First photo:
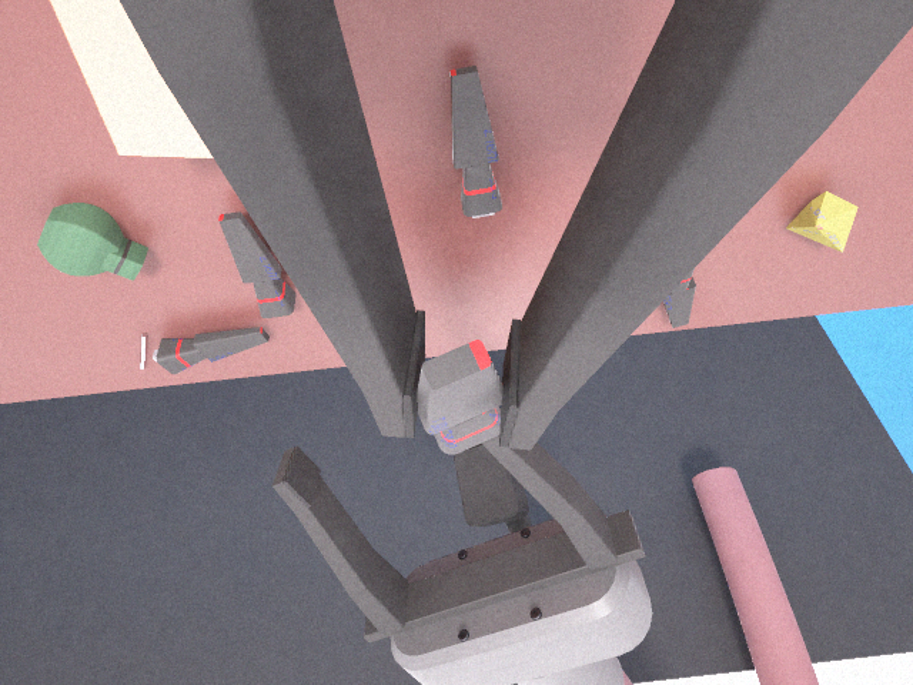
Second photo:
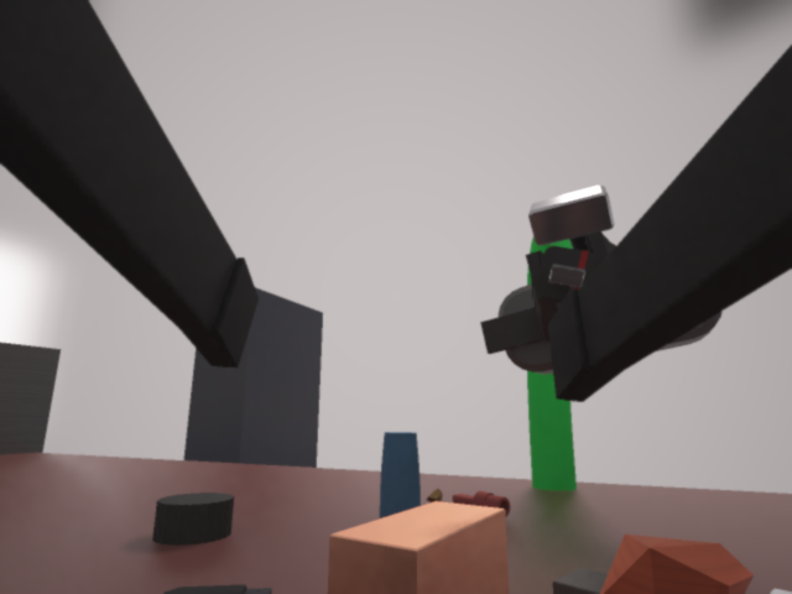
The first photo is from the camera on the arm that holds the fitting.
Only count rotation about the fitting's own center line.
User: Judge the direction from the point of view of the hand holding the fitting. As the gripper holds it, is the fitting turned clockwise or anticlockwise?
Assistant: anticlockwise
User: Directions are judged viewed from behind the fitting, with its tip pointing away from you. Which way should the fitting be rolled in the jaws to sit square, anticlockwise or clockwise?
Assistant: clockwise
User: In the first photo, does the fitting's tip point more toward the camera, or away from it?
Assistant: away
